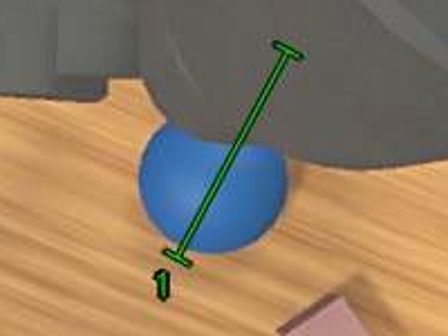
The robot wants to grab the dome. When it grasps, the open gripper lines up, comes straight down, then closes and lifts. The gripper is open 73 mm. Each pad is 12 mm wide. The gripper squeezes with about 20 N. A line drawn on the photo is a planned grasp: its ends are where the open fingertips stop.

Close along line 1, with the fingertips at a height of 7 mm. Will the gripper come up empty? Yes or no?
No
